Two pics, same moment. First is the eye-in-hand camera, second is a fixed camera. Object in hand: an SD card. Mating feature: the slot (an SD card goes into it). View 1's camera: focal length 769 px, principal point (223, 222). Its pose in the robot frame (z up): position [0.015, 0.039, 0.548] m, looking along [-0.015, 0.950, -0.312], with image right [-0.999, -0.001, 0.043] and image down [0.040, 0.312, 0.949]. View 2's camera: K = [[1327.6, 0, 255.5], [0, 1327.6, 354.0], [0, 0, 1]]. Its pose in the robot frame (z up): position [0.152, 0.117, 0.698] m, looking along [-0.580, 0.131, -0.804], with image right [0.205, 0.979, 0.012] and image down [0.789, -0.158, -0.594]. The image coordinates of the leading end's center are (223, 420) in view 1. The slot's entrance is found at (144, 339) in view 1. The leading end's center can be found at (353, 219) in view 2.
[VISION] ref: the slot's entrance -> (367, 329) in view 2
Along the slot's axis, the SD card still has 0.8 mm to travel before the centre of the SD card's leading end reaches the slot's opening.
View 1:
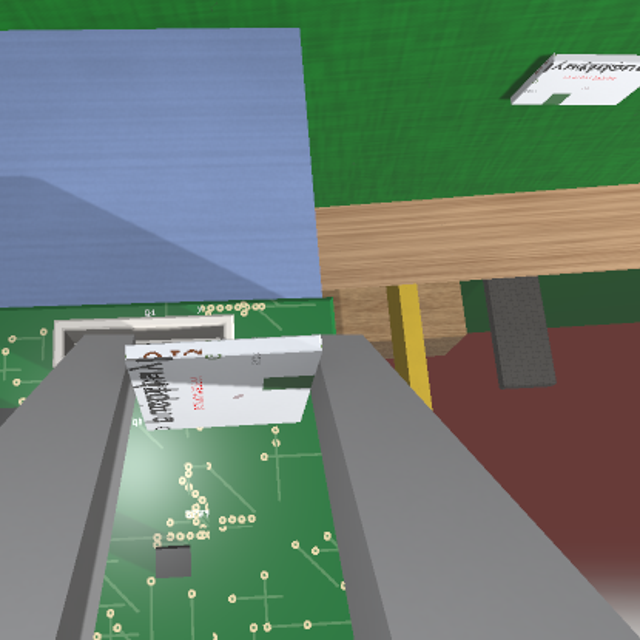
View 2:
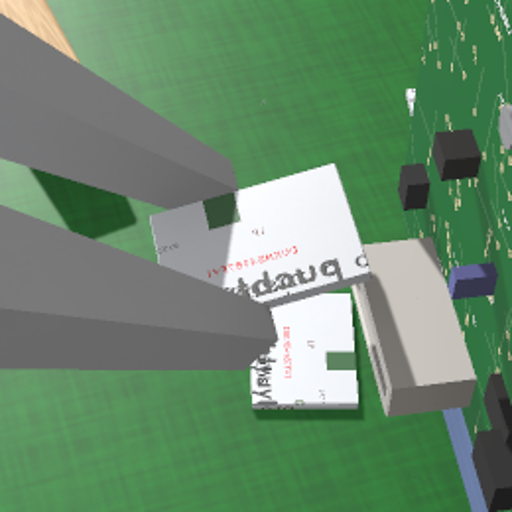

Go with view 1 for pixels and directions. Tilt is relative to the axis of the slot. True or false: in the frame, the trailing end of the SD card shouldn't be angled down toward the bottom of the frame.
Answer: False

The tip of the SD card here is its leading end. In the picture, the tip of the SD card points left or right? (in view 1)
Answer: right

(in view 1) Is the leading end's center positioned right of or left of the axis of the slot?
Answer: Right

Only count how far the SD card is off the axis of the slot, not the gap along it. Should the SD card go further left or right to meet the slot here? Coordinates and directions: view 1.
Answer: left

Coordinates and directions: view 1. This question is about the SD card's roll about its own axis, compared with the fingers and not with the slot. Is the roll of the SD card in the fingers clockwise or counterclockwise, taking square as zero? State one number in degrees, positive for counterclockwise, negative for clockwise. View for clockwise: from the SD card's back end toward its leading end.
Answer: +3

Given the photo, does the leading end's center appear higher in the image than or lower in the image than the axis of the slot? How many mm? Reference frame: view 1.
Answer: Lower, 12.7 mm

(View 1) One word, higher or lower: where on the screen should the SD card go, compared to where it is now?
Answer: higher
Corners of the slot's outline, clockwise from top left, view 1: (64, 330), (223, 324), (224, 349), (63, 355)
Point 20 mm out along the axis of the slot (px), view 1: (137, 315)
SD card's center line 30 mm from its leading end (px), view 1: (223, 352)
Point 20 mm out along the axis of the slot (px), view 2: (246, 344)
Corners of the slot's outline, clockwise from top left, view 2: (352, 261), (386, 386), (383, 401), (350, 276)
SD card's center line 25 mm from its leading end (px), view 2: (203, 262)
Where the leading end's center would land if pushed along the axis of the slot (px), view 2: (358, 219)
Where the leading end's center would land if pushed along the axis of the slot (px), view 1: (223, 420)
